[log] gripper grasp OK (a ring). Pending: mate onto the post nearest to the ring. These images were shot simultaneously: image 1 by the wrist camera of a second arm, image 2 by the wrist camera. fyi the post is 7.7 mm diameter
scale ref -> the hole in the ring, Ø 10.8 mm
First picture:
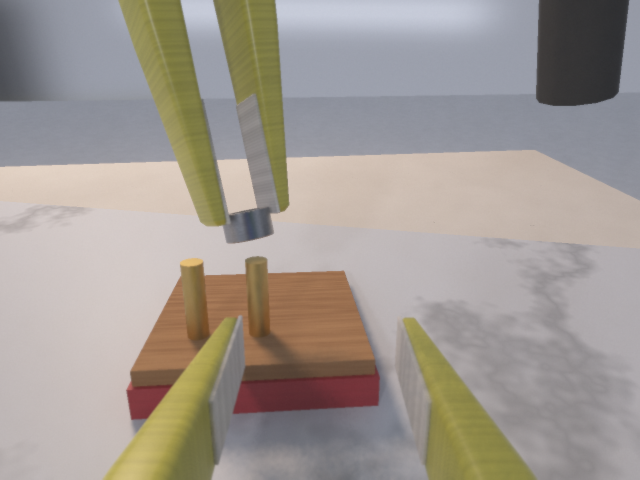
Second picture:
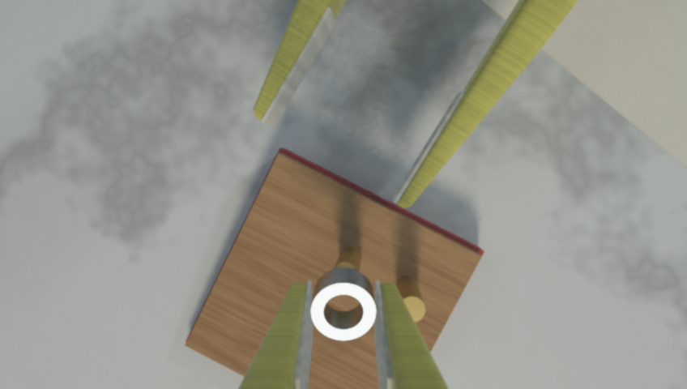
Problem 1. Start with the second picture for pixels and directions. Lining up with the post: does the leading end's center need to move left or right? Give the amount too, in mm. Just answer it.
0.0 mm
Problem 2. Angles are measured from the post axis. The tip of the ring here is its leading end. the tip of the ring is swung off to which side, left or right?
left
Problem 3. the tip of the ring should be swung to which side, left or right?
right
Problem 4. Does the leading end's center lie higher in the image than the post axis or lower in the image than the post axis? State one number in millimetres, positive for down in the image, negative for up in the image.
3.9
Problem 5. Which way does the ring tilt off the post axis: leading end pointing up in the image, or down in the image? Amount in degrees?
14 deg up
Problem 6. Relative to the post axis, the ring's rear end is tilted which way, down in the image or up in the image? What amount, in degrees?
14 deg down
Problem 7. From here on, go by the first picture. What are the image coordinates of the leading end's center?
(250, 238)
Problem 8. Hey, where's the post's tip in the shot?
(256, 260)
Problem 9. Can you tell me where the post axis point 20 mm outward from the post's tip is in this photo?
(253, 203)
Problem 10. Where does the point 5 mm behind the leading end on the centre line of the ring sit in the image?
(247, 224)
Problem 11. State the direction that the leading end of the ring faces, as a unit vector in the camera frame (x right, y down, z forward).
[0.19, 0.97, 0.14]
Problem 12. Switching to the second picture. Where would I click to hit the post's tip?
(345, 275)
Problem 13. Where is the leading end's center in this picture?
(343, 294)
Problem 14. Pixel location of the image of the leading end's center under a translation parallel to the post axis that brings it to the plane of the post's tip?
(345, 288)
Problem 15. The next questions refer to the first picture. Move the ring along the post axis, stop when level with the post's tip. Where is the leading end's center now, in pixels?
(251, 256)
